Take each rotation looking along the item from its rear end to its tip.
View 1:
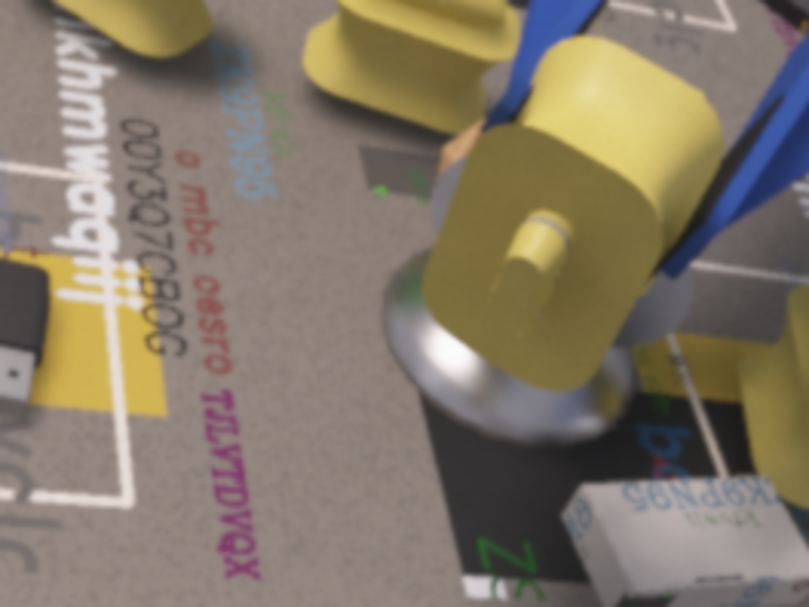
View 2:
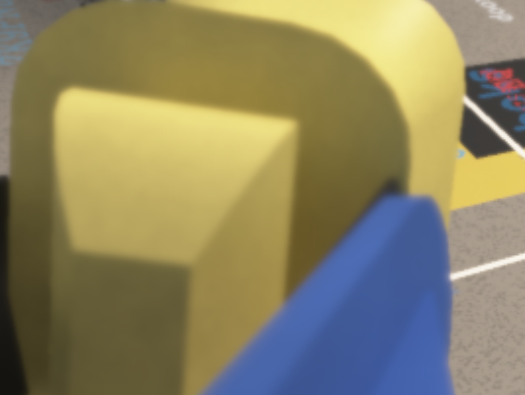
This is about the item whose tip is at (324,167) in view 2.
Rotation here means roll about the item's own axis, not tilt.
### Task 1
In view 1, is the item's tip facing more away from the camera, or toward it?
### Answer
Toward
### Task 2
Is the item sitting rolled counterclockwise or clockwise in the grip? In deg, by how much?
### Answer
11° clockwise
